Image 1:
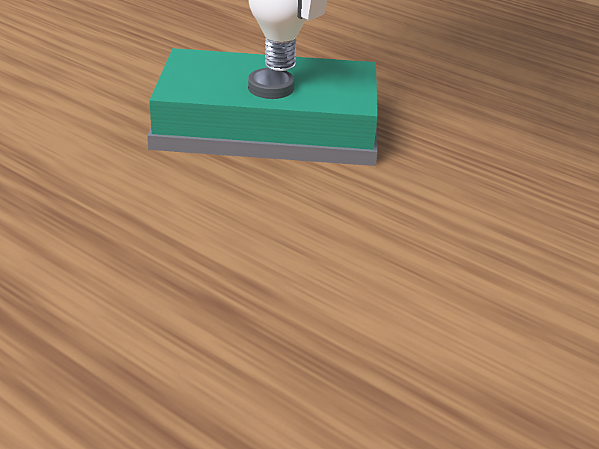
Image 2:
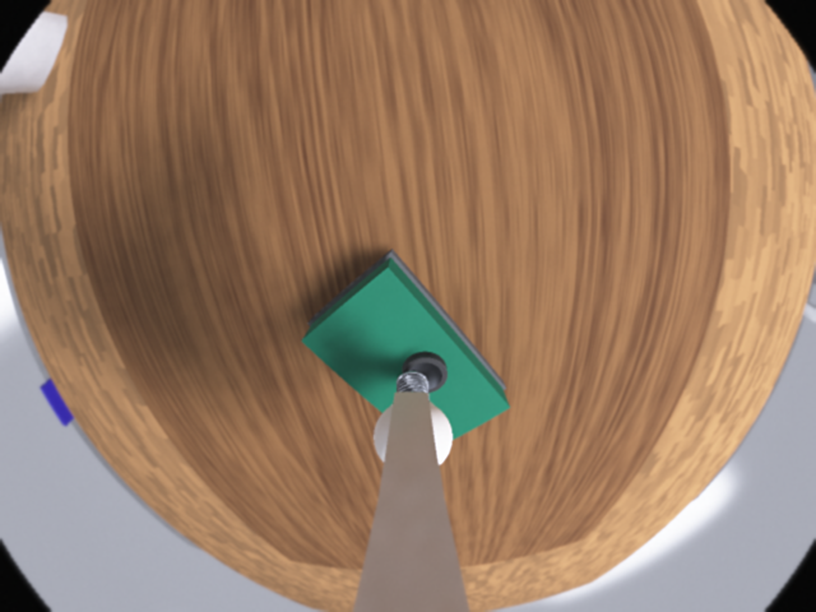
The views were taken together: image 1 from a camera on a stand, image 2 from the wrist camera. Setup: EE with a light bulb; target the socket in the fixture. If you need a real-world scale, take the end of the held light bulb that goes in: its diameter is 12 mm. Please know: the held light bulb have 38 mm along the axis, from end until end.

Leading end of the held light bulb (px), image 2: (412, 383)
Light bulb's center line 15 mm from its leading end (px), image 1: (280, 27)
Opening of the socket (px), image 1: (271, 77)
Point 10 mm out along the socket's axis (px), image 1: (271, 53)
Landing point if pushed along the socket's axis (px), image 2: (412, 377)
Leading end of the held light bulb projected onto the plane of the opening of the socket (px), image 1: (280, 73)
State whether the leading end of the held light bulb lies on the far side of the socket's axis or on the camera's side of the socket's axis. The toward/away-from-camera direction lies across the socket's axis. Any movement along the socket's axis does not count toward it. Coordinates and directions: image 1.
Far side
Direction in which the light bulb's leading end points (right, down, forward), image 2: [0.01, -0.42, 0.91]
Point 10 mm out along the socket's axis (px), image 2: (426, 393)
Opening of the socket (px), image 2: (424, 376)
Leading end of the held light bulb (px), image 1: (280, 64)
